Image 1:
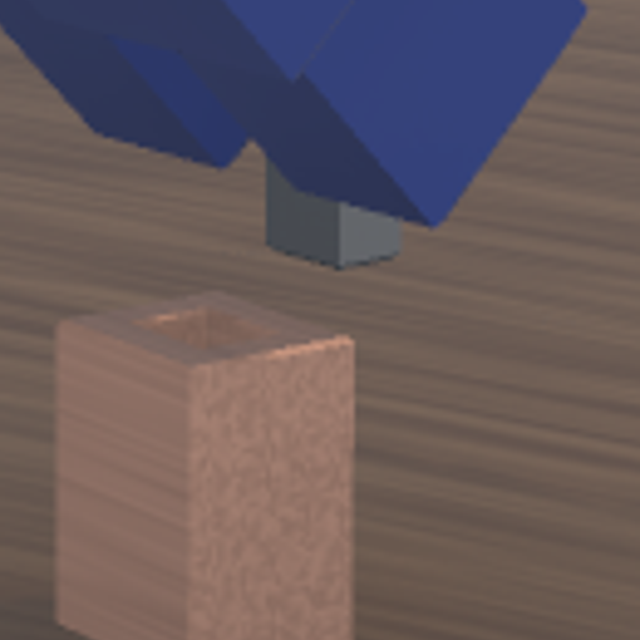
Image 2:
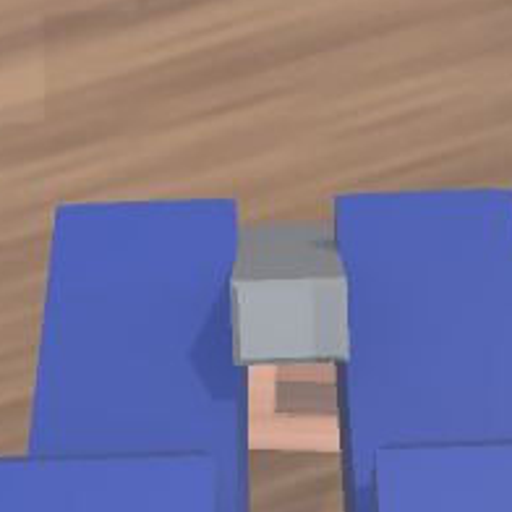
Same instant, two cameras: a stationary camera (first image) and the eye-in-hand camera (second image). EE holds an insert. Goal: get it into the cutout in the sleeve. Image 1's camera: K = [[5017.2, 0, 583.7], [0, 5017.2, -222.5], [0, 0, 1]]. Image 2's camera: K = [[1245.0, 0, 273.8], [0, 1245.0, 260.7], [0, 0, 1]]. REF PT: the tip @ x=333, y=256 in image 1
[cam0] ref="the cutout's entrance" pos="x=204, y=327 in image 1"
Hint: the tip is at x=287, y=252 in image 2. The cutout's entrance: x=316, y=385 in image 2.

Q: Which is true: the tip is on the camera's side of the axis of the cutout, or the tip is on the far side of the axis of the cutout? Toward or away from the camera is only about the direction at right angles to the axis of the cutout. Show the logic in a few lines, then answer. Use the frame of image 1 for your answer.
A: Image 1: tip at x=333, y=256, cutout at x=204, y=327
Image 2: tip at x=287, y=252, cutout at x=316, y=385
Let g be the gap along the axis, d the offset away from image 1's camera, and s the offset to the right in image 1
s ≈ 8.5 mm
In image 1 it looks 4.8 mm out along the axis: 0.97 g + 0.26 d = 4.8
In image 2 it looks -12.3 mm out along the axis: 0.24 g - 0.69 d - 0.69 s = -12.3
Solving: g = 2.2 mm, d = 10.1 mm
Final answer: Far side
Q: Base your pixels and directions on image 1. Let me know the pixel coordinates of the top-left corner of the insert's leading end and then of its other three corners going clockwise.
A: x=276, y=252, x=327, y=241, x=390, y=259, x=339, y=270
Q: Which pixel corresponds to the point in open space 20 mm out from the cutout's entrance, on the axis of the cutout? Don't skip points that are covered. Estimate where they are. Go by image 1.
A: x=206, y=26
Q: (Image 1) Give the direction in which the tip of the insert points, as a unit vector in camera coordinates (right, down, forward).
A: [-0.02, 0.99, 0.15]
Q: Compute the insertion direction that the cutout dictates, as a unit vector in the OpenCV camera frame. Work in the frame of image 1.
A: [-0.02, 0.99, 0.15]
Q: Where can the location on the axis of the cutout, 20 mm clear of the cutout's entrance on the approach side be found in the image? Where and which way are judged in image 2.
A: x=323, y=445
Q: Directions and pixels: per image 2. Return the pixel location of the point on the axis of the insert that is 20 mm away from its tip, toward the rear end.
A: x=288, y=287
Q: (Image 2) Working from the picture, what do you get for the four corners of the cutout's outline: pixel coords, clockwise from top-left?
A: x=276, y=354, x=358, y=357, x=356, y=416, x=274, y=413
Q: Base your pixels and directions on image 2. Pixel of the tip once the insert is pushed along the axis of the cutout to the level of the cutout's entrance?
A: x=287, y=249
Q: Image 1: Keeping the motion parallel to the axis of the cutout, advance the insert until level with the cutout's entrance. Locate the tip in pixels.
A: x=333, y=287
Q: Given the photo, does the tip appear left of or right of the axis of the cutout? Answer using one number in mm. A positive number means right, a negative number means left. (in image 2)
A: -2.8
